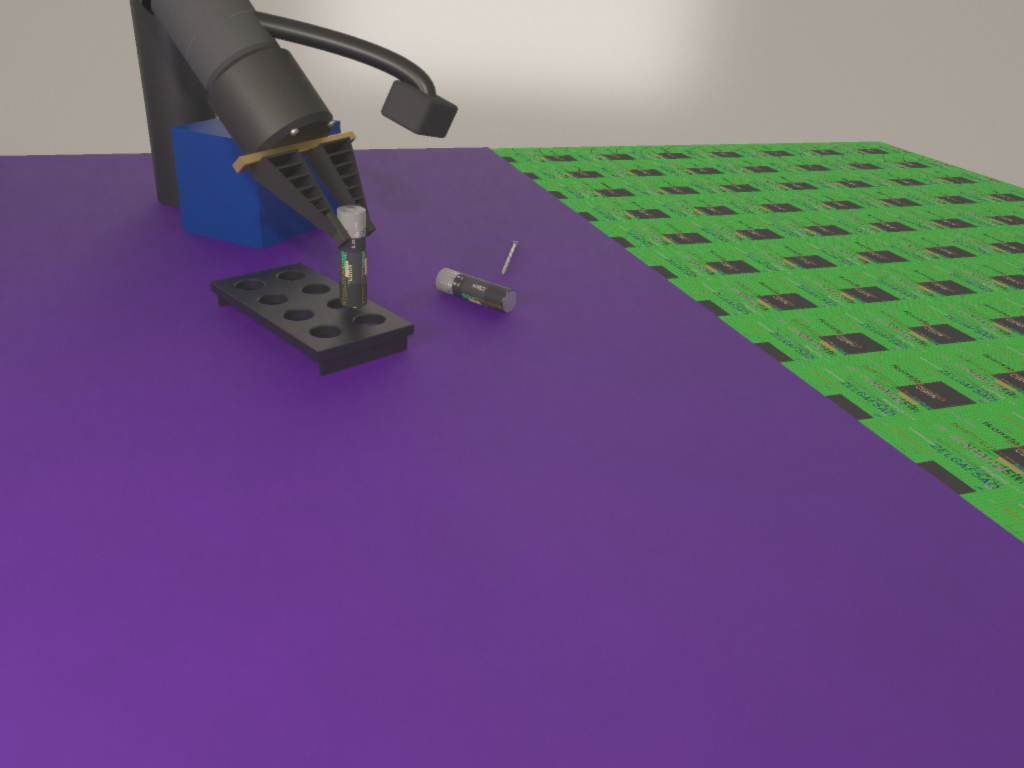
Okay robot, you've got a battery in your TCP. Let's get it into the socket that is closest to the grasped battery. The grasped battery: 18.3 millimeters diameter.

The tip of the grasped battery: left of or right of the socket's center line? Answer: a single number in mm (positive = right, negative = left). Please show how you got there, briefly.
Lower end at (353, 302), socket at (341, 303)
Gap along the axis ≈ 3.4 mm
Pushed straight in, it lands at (353, 307)
Its miss has a component of 11.8 px right
Scale that way ≈ 1.49 px/mm
Offset = 11.8 / 1.49 = 7.9 mm
Answer: 7.9

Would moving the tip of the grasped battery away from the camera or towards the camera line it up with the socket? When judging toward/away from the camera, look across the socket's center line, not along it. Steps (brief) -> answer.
Lower end at (353, 302), socket at (341, 303)
Gap along the axis ≈ 3.4 mm
Pushed straight in, it lands at (353, 307)
Its miss has a component of 4.1 px towards the camera
Scale that way ≈ 0.56 px/mm
Offset = 4.1 / 0.56 = 7.3 mm
Answer: away

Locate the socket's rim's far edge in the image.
(341, 298)

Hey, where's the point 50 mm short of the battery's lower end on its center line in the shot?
(351, 231)

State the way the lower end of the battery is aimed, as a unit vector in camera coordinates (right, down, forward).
[-0.06, 0.88, 0.47]

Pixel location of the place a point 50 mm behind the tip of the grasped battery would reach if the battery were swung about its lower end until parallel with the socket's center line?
(351, 231)
